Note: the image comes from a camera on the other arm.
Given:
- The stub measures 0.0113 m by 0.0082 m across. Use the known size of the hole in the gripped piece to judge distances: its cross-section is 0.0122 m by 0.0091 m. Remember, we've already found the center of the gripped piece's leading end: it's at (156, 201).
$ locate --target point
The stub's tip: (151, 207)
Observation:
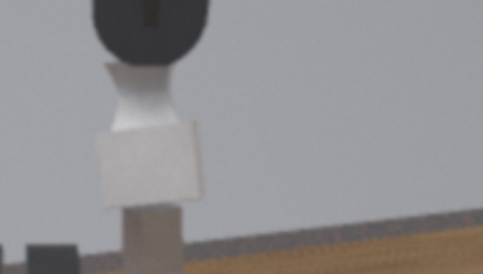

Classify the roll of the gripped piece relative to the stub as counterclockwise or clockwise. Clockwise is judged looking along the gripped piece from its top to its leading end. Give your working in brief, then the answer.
Across its leading end, its midline runs from (108, 207) to (205, 196)
Matched to the stub, that would run from (115, 208) to (195, 195)
So it's rolled about 39° clockwise
So: Clockwise
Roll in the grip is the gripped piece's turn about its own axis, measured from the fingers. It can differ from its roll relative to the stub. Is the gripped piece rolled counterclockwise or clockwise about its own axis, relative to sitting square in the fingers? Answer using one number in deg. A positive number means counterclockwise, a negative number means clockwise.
-8
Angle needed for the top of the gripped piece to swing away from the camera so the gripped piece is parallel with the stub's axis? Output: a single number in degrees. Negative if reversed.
-6
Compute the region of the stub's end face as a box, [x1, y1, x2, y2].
[121, 202, 182, 212]
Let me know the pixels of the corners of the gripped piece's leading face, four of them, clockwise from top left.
(102, 210), (113, 204), (206, 194), (203, 199)
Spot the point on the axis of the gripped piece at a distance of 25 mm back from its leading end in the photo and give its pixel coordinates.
(144, 87)
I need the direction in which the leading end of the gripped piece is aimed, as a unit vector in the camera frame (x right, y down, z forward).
[0.12, 0.99, 0.12]
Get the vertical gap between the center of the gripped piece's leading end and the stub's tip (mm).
2.8 mm
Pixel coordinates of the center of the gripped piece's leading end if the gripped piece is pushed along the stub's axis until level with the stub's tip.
(156, 214)
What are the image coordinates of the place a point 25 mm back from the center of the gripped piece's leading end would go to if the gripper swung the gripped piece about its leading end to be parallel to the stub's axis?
(153, 87)
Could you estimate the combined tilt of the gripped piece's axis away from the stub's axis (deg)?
8 degrees
